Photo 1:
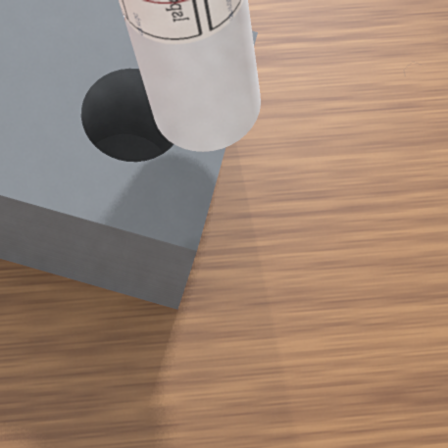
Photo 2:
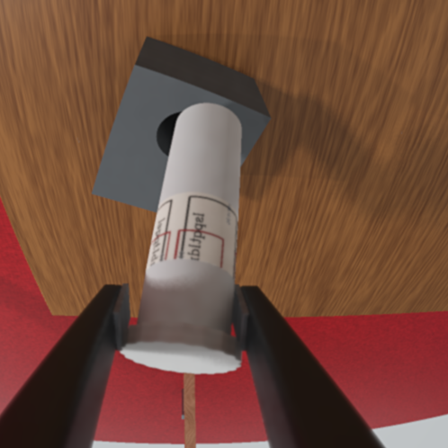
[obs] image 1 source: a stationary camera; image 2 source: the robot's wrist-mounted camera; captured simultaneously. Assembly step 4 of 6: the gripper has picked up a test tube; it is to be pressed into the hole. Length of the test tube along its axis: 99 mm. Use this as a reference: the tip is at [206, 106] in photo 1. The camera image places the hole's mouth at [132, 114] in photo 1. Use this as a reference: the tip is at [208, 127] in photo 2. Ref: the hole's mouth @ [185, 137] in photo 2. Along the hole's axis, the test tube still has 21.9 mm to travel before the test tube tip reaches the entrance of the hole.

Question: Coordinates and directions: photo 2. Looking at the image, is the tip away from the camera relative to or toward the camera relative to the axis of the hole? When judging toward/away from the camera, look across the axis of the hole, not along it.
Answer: Toward
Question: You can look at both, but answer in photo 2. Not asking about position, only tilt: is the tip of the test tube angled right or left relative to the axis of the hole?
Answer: Right
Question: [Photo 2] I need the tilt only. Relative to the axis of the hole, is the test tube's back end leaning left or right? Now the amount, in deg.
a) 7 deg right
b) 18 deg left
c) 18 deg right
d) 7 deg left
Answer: d
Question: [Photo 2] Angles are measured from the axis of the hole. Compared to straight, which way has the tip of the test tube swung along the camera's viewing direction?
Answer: Toward the camera
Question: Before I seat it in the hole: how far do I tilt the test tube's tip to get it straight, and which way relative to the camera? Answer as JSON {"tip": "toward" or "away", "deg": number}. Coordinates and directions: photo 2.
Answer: {"tip": "away", "deg": 12}
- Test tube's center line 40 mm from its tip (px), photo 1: [187, 15]
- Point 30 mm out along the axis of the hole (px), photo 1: [139, 62]
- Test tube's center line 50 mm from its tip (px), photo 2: [197, 220]
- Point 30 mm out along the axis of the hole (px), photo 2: [185, 170]
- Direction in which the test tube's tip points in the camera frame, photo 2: [0.10, -0.88, 0.47]
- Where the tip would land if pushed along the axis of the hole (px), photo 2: [206, 106]
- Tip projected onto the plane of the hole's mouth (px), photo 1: [197, 141]
